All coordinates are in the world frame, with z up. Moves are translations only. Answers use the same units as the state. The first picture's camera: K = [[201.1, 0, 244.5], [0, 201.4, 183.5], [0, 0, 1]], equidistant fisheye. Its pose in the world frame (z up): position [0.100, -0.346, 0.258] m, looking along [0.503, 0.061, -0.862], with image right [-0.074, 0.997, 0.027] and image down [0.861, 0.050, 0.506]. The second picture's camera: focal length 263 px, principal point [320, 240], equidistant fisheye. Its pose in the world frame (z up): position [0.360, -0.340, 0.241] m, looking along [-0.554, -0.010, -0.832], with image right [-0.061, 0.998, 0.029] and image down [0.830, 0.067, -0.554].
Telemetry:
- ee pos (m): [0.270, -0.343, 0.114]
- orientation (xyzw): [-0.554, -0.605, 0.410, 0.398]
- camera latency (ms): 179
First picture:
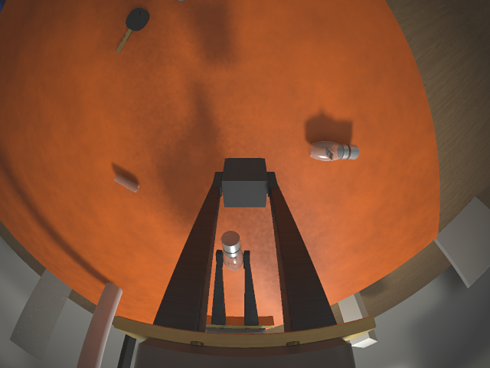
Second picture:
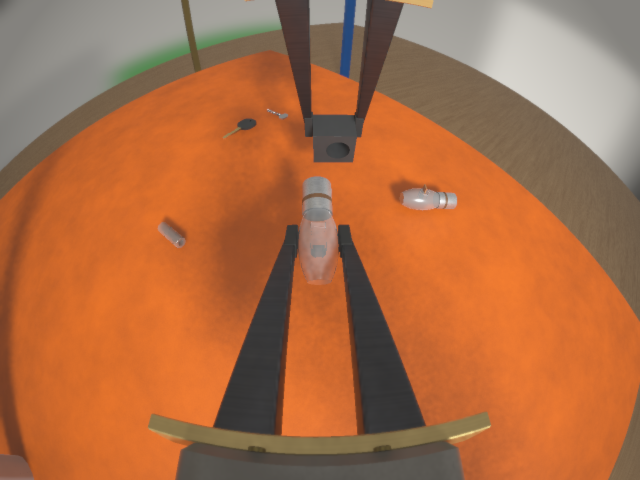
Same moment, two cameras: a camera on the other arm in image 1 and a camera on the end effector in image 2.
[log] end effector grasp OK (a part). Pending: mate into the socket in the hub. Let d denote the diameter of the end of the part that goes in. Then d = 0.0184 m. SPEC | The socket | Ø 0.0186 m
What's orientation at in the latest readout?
[-0.554, -0.605, 0.410, 0.398]
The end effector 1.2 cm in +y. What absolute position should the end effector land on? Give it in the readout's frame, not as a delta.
[0.270, -0.331, 0.114]
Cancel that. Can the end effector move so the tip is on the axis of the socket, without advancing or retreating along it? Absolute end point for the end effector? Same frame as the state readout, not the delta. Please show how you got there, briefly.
Now at [0.270, -0.343, 0.114]
Move by [-0.003, 0.017, -0.013]
x: 0.270 - 0.003 = 0.267
y: -0.343 + 0.017 = -0.326
z: 0.114 - 0.013 = 0.101
So: [0.267, -0.326, 0.101]
